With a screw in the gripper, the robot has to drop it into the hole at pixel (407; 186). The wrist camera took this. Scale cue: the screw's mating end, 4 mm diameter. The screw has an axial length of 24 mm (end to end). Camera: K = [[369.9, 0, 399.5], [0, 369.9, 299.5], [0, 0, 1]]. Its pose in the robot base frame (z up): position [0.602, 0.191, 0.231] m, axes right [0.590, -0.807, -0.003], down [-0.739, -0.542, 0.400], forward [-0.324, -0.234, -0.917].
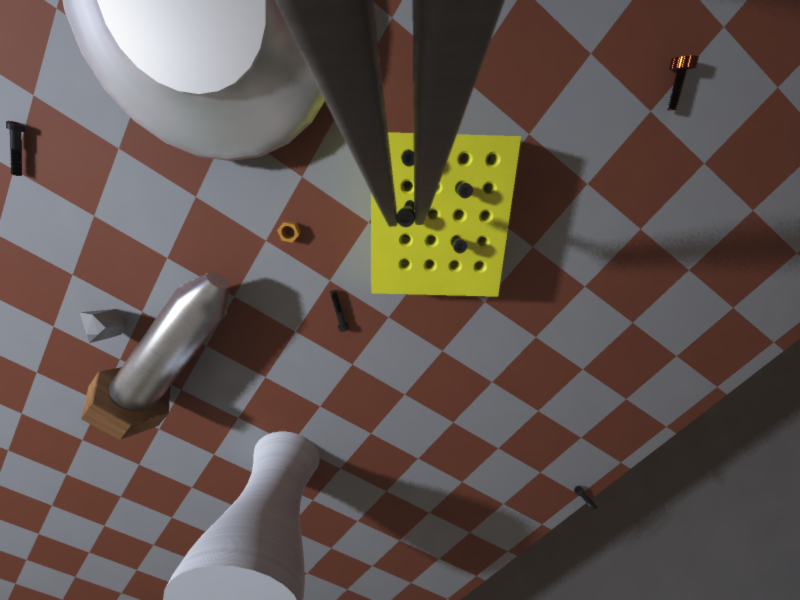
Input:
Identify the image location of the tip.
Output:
(410, 205)
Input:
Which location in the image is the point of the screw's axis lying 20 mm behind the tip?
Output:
(406, 215)
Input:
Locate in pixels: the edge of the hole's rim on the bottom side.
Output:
(407, 192)
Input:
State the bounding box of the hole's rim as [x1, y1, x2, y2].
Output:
[402, 181, 413, 192]
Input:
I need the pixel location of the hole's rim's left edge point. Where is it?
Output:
(402, 186)
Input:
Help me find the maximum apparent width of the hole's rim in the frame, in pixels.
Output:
11 px
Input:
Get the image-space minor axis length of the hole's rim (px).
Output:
11 px
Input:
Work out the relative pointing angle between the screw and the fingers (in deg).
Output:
33°
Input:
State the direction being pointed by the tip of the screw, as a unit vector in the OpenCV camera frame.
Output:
[0.08, -0.41, 0.91]
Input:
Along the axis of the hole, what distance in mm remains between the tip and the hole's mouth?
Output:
Unclear when looking along the axis: about 20 to 38 mm. A look from the side would help.
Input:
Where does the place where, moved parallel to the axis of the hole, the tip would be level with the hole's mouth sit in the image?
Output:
(408, 196)
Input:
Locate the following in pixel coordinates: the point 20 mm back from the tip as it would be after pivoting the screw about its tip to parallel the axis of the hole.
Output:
(411, 214)
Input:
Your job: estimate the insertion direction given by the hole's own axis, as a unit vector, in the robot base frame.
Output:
[0.00, 0.00, -1.00]
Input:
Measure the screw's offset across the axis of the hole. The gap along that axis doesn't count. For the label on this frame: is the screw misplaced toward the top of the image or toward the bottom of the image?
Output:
Bottom
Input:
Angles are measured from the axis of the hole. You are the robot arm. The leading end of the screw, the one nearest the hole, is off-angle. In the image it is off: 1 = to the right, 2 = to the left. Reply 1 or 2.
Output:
1
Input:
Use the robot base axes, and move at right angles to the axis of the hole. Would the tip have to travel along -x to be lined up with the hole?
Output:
no
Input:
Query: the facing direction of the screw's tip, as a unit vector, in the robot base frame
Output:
[0.06, -0.06, -1.00]
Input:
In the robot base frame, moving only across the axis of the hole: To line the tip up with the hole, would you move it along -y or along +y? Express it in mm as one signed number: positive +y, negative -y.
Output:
2.9
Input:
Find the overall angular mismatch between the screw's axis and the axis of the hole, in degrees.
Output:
5°
